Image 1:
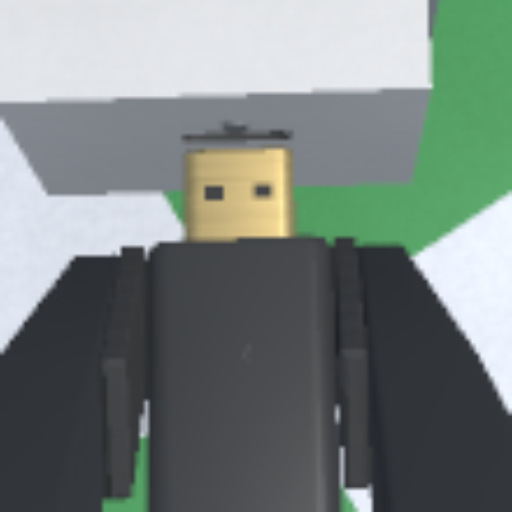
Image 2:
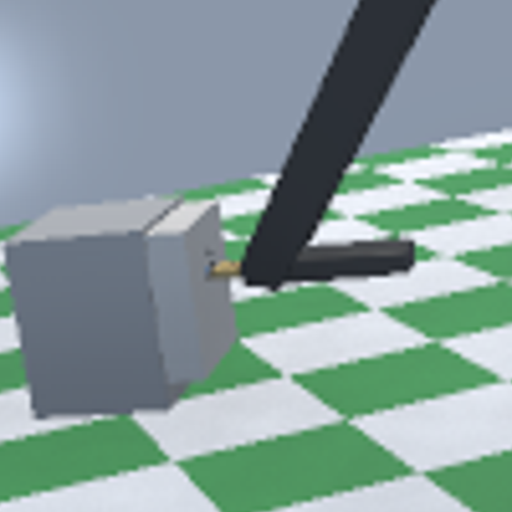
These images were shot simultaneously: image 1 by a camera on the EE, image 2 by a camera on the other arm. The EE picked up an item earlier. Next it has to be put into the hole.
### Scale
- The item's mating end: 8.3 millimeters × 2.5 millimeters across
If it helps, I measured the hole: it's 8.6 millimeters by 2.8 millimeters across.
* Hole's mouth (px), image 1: (237, 136)
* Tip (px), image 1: (237, 151)
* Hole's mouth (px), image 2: (211, 271)
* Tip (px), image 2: (216, 271)
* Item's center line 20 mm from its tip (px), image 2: (307, 263)
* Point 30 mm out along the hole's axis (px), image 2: (348, 260)
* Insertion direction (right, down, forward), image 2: [-0.97, 0.06, 0.23]
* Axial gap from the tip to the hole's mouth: 1.1 mm
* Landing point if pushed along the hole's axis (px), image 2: (211, 271)
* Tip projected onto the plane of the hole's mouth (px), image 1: (237, 136)
